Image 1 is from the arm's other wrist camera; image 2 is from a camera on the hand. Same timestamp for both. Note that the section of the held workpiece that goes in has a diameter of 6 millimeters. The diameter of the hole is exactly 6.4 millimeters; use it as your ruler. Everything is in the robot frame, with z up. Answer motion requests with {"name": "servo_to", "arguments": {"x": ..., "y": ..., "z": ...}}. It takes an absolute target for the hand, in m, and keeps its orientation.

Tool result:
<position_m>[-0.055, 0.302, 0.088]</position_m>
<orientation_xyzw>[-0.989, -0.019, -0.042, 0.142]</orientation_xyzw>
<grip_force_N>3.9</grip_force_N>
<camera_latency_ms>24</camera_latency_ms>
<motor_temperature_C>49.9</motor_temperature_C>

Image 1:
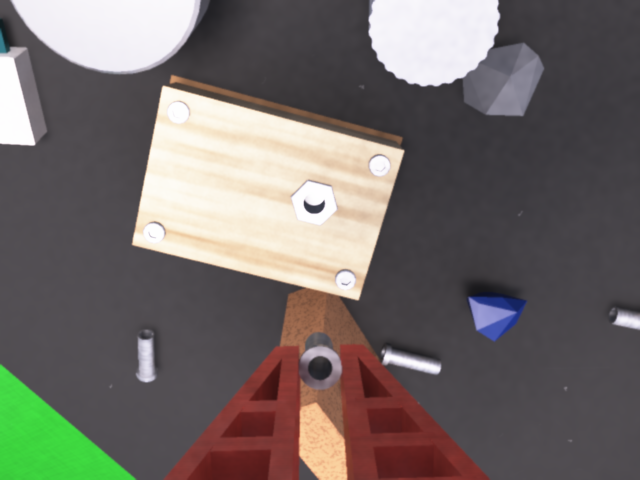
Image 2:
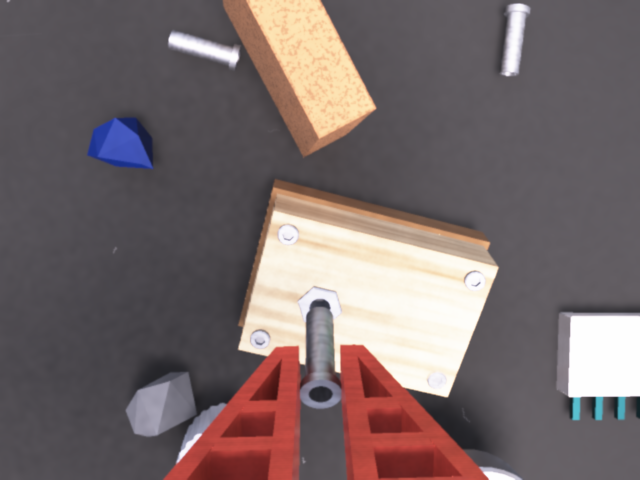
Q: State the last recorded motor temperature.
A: 49.9 C
